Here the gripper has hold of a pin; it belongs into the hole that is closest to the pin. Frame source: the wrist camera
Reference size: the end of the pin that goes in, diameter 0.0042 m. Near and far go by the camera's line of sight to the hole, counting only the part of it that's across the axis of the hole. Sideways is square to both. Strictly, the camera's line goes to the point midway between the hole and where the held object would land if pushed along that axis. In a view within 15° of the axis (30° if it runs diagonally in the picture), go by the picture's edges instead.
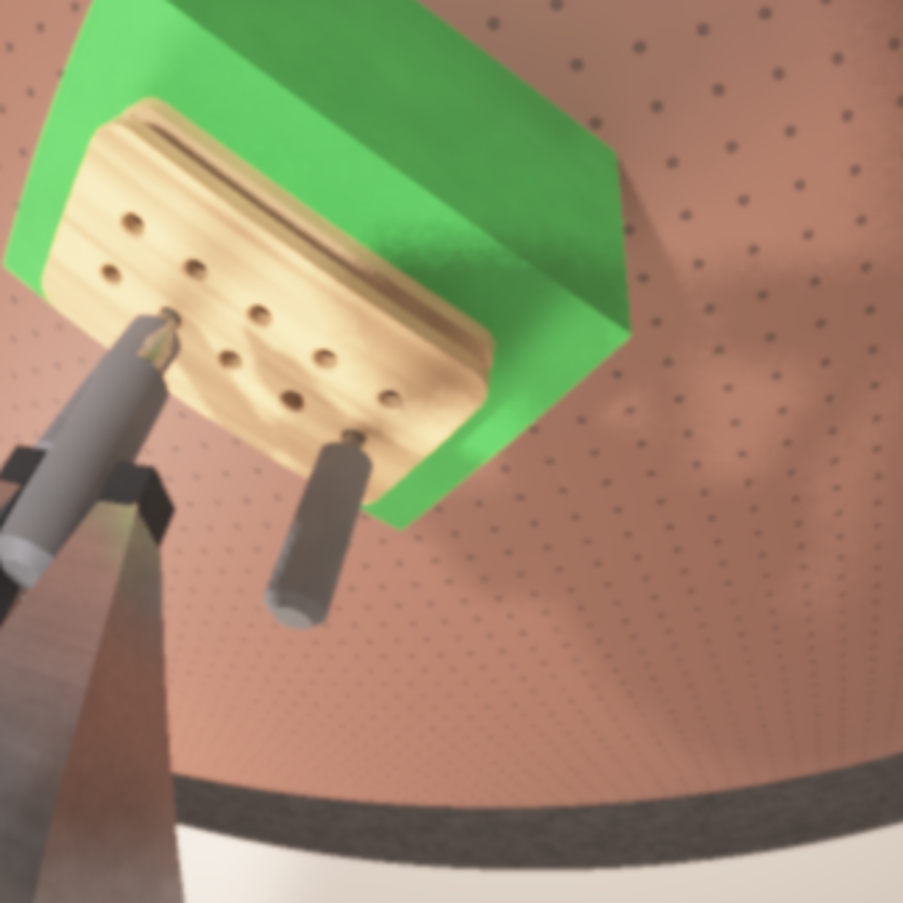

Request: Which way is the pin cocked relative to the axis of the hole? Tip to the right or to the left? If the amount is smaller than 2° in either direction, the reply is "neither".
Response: left
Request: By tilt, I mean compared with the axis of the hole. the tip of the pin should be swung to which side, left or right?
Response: right
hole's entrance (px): [195, 271]
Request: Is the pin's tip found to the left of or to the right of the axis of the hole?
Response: right
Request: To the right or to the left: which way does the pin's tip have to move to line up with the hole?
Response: left
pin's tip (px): [173, 321]
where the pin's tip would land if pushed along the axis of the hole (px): [210, 273]
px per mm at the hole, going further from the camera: 4.0
